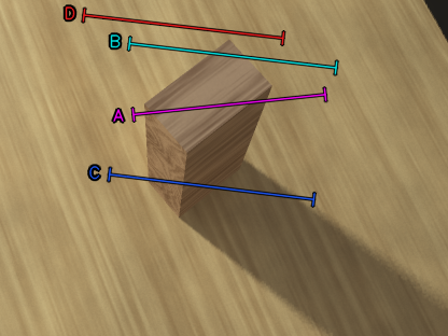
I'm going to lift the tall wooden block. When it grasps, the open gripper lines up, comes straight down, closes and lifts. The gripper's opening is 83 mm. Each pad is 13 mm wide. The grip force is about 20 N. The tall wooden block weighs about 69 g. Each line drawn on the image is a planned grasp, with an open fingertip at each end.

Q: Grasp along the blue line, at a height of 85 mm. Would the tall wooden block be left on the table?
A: Yes
